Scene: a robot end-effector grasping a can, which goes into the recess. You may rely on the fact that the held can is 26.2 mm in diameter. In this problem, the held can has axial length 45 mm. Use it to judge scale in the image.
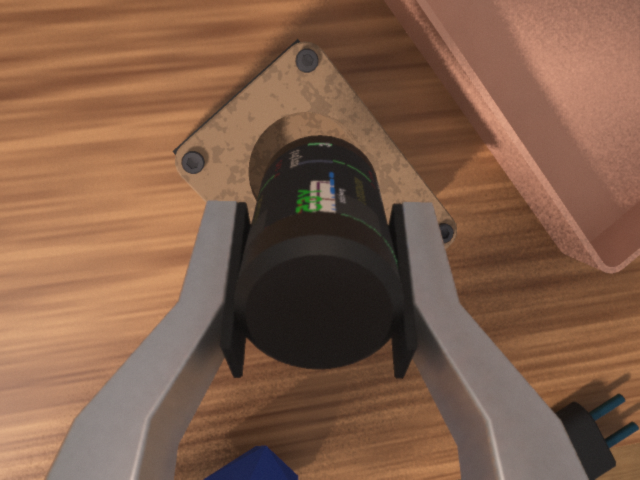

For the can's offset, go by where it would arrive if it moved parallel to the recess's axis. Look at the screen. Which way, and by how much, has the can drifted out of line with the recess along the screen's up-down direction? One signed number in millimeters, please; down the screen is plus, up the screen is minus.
-0.9 mm
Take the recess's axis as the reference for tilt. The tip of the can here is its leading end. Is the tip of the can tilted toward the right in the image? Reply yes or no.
yes
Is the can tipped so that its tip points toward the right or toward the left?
Its tip points toward the right.
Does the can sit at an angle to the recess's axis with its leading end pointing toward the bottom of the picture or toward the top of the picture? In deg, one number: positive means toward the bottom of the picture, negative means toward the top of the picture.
-16
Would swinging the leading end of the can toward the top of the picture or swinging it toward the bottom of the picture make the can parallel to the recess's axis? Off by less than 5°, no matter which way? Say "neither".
Down
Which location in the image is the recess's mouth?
[308, 172]
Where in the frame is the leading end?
[319, 187]
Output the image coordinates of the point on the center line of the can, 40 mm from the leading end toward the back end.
[319, 294]
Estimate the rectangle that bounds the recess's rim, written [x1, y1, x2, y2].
[248, 111, 365, 229]
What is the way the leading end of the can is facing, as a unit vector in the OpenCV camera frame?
[0.00, -0.52, 0.85]
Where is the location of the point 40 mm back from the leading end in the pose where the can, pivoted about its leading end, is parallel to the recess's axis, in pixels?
[359, 227]
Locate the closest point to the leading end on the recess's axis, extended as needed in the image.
[327, 191]
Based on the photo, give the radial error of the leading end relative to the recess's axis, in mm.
2.0 mm
